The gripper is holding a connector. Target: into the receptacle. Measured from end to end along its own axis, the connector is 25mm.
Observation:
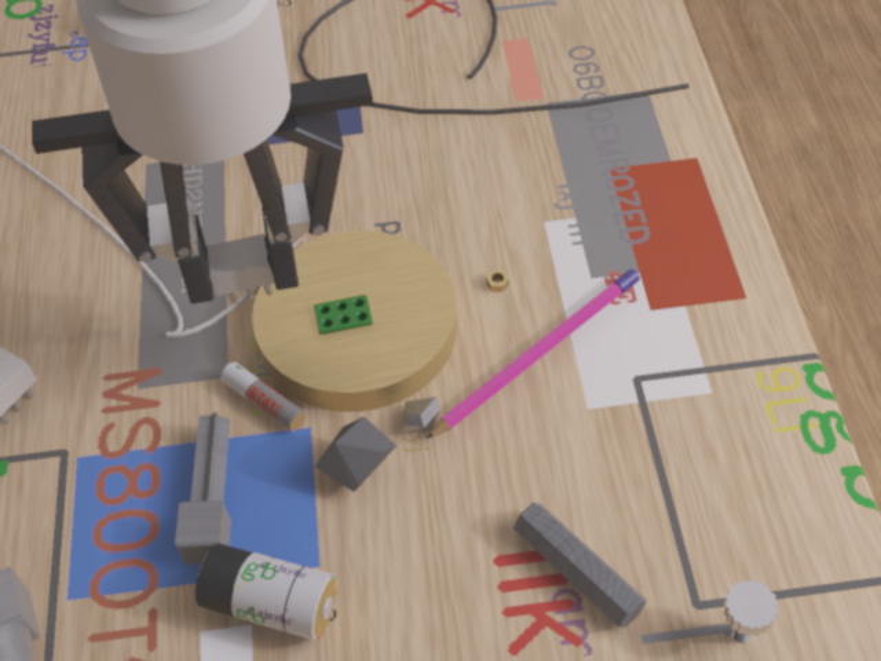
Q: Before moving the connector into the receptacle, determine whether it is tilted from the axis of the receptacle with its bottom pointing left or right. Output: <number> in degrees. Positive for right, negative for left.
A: 3
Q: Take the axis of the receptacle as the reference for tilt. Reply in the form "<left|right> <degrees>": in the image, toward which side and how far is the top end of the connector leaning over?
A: left 3
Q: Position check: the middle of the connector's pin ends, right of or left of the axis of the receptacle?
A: Left
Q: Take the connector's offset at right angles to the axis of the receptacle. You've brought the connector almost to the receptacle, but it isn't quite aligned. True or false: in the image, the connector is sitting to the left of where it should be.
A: True
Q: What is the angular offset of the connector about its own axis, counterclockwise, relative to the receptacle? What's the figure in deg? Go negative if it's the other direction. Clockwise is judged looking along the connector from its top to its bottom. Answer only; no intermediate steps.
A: -1
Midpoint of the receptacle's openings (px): (342, 312)
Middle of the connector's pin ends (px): (250, 289)
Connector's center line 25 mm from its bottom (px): (237, 254)
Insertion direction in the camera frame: [0.05, 0.60, 0.80]
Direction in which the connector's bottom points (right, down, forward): [0.10, 0.56, 0.82]
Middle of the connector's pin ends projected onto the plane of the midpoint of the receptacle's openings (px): (261, 328)
